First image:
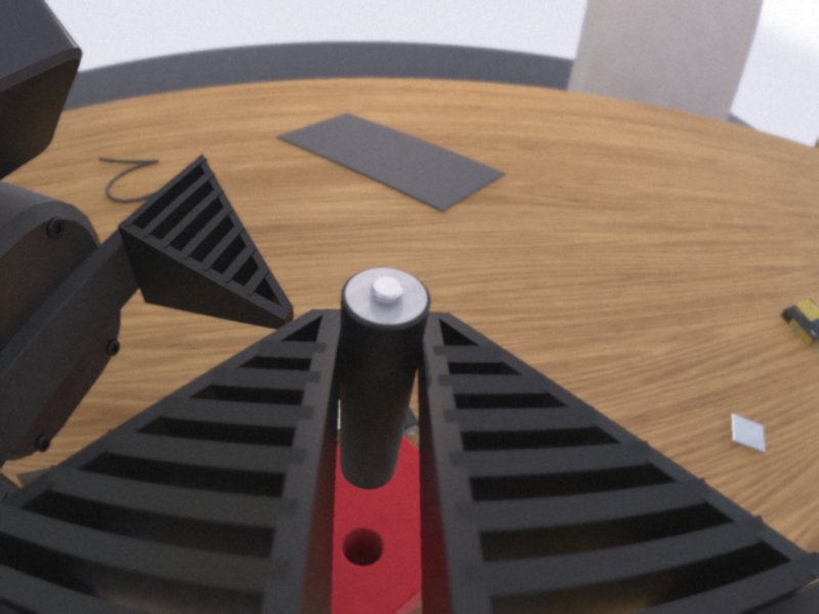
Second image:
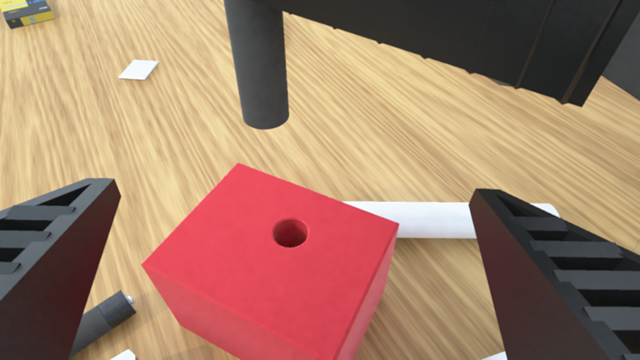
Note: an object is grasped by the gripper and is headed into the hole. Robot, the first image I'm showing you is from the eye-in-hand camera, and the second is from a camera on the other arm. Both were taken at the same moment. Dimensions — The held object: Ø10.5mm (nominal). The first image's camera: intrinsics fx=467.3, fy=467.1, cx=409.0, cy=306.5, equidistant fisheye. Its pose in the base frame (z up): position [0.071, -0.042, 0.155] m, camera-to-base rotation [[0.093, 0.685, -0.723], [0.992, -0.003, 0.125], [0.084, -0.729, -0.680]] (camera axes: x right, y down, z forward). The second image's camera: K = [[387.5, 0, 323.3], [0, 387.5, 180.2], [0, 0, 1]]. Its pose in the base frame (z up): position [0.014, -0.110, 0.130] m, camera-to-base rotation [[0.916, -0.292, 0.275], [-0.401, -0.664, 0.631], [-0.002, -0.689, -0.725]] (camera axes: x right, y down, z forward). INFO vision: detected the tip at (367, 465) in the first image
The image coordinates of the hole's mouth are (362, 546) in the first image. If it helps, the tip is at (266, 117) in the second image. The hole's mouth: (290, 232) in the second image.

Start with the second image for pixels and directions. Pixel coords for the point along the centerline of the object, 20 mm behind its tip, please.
(256, 30)
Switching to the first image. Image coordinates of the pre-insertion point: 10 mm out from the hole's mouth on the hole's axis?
(362, 535)
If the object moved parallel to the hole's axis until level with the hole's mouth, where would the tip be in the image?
(366, 538)
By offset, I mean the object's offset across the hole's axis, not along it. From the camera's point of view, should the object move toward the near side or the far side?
Toward the near side.
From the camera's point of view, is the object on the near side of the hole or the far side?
The far side.
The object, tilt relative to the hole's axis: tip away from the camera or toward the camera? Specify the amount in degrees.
away, 1°
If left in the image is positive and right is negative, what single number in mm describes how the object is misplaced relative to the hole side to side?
-1 mm
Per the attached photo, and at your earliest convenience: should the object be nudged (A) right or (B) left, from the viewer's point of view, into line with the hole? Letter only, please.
B
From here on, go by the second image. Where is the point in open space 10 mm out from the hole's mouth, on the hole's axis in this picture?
(288, 211)
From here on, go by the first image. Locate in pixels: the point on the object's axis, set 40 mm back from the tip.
(383, 318)
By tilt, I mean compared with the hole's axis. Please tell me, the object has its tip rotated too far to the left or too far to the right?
Too far to the left.
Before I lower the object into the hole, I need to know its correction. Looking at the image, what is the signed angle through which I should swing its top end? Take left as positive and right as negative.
2°
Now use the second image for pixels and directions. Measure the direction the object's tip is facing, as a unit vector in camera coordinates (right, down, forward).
[-0.01, 0.72, 0.70]
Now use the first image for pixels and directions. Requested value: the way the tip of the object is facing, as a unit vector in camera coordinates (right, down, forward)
[-0.12, 0.71, 0.69]
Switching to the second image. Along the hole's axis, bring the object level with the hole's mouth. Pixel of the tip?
(281, 231)
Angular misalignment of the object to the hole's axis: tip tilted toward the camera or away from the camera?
toward
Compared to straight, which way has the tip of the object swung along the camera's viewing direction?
Toward the camera
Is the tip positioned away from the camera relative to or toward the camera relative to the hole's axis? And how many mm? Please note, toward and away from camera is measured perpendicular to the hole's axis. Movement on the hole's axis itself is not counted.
away, 1 mm
